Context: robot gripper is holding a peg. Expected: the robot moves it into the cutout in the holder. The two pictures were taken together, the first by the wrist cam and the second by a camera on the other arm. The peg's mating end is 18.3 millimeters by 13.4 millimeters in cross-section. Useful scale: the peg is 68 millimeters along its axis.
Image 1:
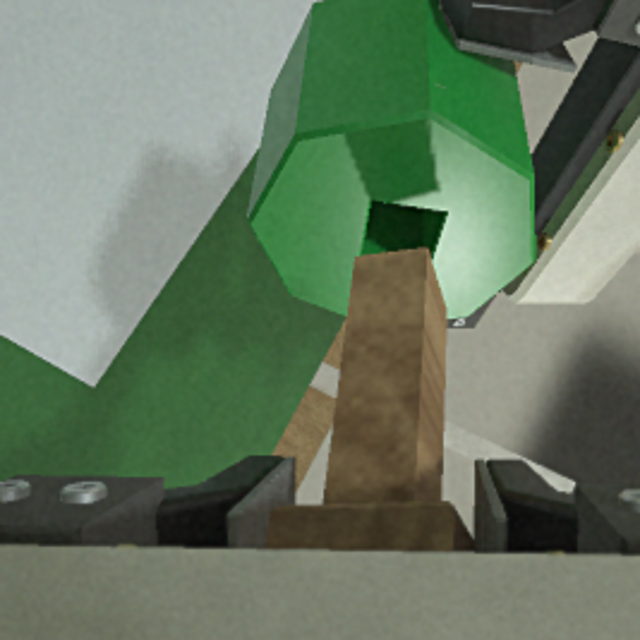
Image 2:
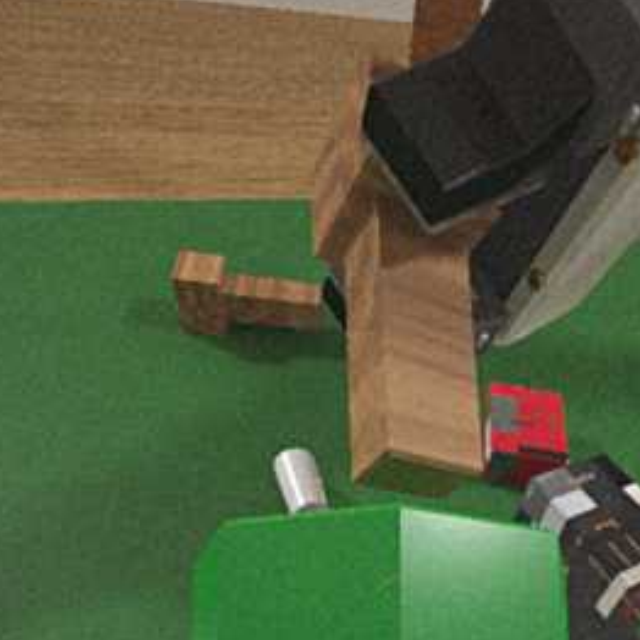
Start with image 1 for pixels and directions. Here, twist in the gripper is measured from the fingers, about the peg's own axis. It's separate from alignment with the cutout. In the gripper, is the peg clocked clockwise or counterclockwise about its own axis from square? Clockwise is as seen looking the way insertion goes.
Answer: counterclockwise

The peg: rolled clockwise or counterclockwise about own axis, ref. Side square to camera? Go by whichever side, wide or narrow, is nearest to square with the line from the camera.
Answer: counterclockwise

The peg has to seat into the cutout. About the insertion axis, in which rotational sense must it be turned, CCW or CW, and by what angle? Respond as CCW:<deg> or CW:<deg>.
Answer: CW:25

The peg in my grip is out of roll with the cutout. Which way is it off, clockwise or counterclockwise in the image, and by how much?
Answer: Counterclockwise, by 25°.

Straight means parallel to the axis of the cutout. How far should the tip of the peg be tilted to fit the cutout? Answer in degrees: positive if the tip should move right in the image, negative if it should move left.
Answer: -4°

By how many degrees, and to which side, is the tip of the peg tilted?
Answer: 4° to the right

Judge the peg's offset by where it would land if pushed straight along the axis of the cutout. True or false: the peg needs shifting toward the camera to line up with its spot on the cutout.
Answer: False

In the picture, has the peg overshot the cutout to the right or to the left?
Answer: It has overshot to the right.

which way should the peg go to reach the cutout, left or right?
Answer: left
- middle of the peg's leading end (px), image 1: (404, 281)
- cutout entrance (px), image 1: (399, 243)
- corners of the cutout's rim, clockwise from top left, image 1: (371, 201), (445, 213), (424, 278), (359, 270)
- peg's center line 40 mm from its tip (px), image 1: (389, 481)
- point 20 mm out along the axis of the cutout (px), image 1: (400, 320)
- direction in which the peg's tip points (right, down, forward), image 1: [0.04, -0.88, 0.48]
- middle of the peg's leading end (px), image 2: (417, 480)
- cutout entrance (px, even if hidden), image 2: (390, 561)
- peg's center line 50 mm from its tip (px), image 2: (404, 228)
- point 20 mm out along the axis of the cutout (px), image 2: (390, 447)
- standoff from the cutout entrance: 14.2 mm
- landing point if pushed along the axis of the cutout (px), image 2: (418, 562)
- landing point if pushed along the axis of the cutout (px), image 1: (403, 226)

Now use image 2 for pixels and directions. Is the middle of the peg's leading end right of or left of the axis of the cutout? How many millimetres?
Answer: right, 4.7 mm

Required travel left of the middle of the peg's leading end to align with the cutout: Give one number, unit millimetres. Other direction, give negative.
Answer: 4.7
